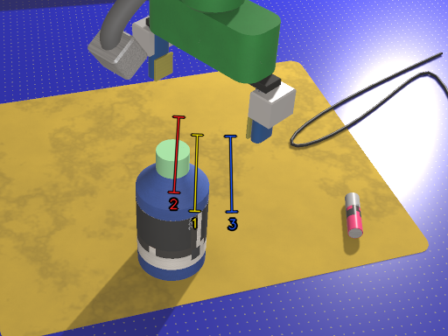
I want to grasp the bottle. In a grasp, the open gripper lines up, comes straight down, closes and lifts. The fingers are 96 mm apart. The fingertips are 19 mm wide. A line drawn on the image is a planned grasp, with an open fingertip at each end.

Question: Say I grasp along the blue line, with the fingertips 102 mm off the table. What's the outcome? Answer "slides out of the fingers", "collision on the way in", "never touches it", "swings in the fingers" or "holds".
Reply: never touches it
